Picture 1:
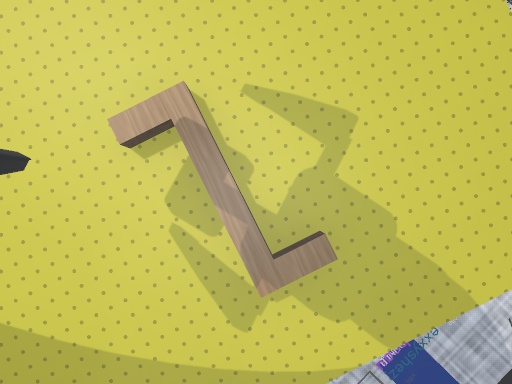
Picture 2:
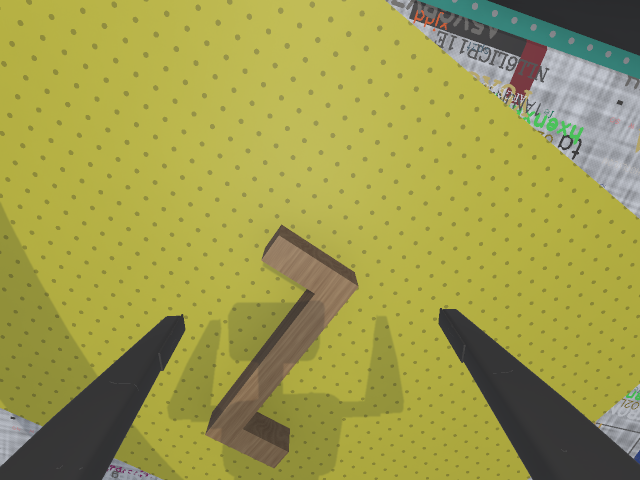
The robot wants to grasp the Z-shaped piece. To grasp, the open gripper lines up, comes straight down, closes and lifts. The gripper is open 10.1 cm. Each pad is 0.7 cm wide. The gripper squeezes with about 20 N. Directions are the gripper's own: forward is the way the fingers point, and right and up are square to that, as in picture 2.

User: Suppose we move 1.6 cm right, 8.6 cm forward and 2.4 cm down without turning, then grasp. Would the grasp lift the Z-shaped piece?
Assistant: Yes.

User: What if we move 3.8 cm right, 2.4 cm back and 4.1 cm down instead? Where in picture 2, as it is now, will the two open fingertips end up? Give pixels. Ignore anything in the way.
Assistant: (281, 447) and (547, 438)

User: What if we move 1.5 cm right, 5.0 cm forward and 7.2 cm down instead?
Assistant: (252, 382) and (425, 377)
